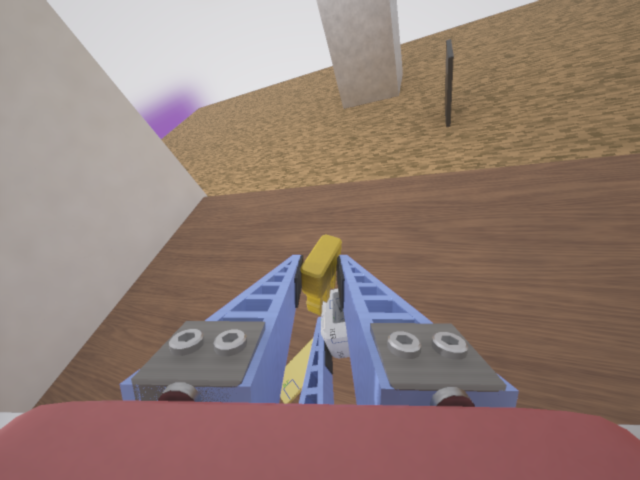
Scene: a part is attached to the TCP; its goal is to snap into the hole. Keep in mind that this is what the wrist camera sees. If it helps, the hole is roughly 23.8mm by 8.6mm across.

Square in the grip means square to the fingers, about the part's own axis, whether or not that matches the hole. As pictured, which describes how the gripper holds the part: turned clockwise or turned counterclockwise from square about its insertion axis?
It's held turned clockwise from square.

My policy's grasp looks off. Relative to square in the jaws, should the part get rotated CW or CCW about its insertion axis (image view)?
CCW

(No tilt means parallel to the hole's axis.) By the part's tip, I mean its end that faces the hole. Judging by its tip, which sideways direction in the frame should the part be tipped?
Right

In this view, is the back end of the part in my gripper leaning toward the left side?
No

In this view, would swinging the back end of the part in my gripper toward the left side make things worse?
No

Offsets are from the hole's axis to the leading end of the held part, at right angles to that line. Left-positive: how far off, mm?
7.2 mm

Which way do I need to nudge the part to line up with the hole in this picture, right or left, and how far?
Right, 7.2 mm

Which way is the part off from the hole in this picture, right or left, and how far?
Left, 7.2 mm

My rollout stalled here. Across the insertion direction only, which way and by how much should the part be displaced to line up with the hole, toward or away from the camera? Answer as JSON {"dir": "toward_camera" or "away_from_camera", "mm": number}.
{"dir": "away_from_camera", "mm": 2.7}

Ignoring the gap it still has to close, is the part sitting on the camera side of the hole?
Yes

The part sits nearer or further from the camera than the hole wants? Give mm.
Nearer, 2.7 mm.

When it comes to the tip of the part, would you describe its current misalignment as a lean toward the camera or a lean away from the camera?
Away

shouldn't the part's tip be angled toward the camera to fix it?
yes

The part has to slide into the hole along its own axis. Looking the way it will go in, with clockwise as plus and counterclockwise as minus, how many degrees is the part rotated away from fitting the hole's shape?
+24°

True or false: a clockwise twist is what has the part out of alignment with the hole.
True
